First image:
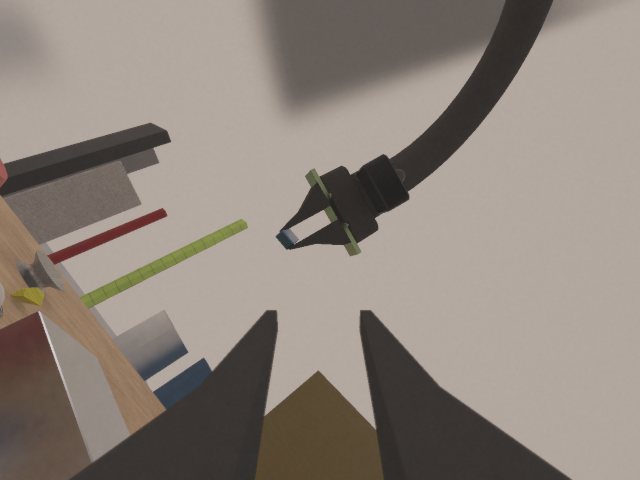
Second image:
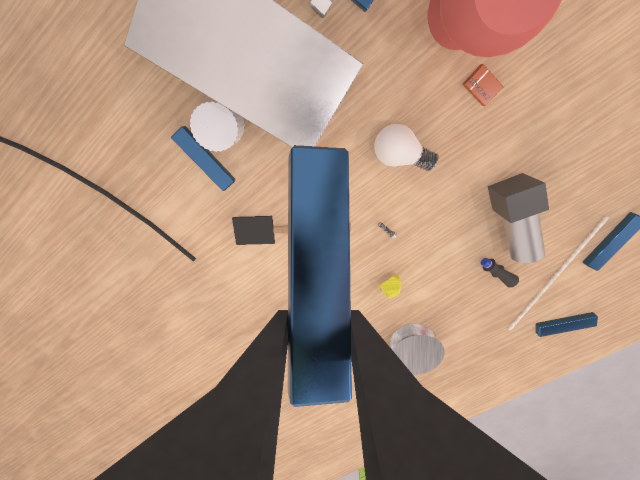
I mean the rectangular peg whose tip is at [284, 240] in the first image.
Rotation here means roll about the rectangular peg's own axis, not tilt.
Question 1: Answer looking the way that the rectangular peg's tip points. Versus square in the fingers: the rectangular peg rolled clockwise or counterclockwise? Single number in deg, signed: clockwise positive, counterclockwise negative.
10.9
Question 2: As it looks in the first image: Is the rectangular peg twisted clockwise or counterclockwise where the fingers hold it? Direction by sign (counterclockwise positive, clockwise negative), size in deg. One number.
10.9
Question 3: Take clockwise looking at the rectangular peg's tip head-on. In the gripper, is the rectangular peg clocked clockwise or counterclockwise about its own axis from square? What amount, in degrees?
counterclockwise, 10.9°
